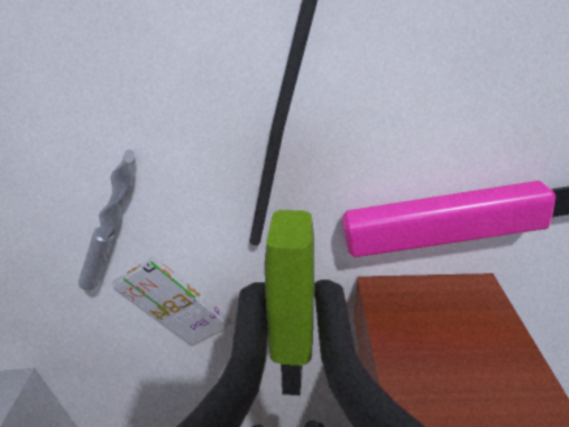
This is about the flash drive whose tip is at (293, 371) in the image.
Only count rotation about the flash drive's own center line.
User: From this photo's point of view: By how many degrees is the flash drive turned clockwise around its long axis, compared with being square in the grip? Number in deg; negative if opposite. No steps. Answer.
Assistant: 7
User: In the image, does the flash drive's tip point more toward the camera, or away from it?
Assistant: Away
